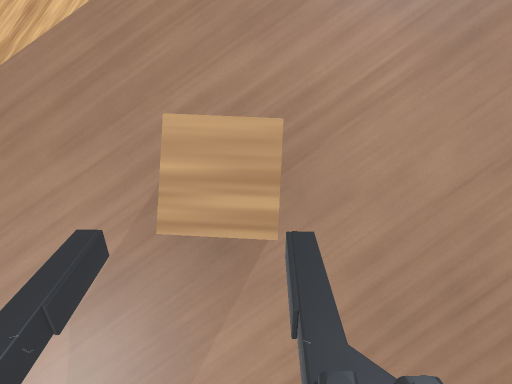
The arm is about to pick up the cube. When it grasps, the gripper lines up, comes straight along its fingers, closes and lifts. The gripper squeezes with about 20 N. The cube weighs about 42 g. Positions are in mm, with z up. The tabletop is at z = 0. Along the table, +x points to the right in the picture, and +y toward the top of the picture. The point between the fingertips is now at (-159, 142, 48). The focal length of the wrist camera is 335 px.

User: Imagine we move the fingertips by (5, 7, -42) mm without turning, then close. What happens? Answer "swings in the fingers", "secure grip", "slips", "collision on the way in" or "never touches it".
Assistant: secure grip

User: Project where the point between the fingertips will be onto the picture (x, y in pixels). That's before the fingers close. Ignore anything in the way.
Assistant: (226, 214)

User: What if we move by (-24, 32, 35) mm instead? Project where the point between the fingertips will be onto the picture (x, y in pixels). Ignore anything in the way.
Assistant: (53, 114)

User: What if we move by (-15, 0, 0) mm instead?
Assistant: (147, 243)

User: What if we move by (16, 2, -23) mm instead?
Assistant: (249, 231)

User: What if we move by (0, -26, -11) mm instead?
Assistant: (201, 314)
